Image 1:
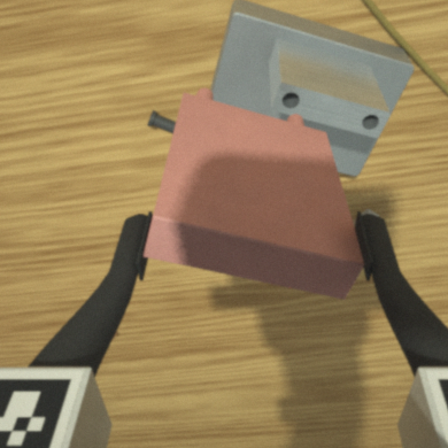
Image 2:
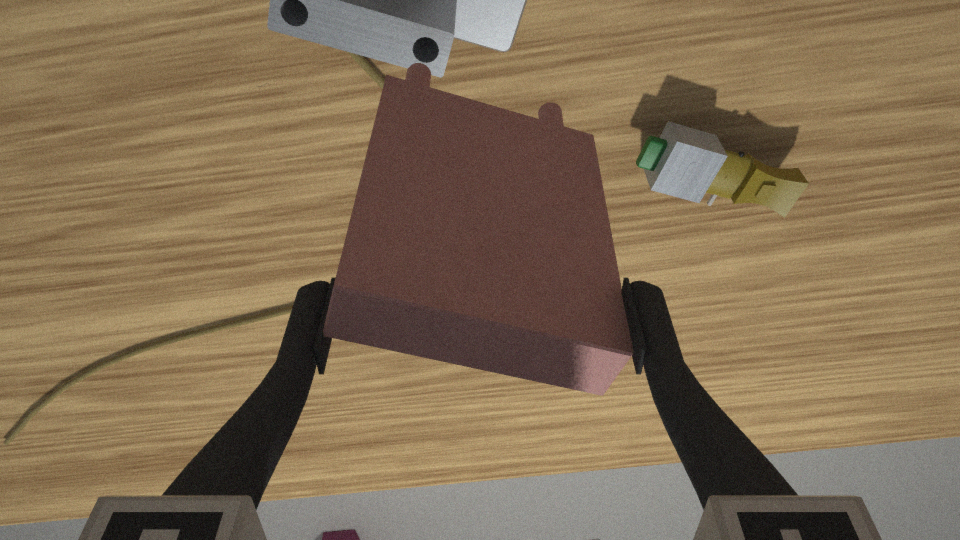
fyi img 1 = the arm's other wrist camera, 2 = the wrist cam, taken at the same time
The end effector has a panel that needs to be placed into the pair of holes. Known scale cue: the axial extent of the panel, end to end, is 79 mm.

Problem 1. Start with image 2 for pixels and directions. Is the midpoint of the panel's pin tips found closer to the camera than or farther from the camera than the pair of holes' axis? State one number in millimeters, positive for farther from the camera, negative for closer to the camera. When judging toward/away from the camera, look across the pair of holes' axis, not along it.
2.8
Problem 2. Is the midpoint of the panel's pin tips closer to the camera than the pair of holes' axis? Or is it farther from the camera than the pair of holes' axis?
Farther
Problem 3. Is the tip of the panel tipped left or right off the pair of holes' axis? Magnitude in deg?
0.4° right
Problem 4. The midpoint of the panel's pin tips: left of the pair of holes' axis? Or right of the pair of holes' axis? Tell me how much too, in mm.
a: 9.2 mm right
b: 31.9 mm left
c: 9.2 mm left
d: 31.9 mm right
d
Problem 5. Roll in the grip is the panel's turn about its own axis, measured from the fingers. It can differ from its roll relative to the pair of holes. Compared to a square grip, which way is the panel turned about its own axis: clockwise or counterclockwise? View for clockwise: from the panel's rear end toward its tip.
Clockwise
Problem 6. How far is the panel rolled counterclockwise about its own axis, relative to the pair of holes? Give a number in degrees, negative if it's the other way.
-1.0
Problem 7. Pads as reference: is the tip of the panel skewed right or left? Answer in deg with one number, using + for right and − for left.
1.1
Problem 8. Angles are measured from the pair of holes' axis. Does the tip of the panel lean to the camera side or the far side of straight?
It leans to the camera side, by 3.9°.
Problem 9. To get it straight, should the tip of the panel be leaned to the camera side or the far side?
Lean it 3.9° to the far side.
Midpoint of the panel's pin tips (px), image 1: [250, 108]
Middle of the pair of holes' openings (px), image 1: [331, 111]
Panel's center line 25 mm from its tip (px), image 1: [251, 142]
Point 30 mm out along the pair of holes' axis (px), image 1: [342, 154]
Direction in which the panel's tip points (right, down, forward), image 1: [-0.02, -0.58, 0.81]
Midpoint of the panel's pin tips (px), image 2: [485, 92]
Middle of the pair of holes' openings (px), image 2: [361, 31]
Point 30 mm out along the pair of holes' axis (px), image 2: [342, 83]
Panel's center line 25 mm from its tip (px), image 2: [484, 151]
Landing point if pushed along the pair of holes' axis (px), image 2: [485, 67]
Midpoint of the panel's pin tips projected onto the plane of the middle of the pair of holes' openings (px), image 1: [251, 89]
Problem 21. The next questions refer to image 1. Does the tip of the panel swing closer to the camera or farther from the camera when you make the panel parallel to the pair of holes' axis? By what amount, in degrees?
3.5° closer
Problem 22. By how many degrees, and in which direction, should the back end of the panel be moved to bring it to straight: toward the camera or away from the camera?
3.5°, away from the camera
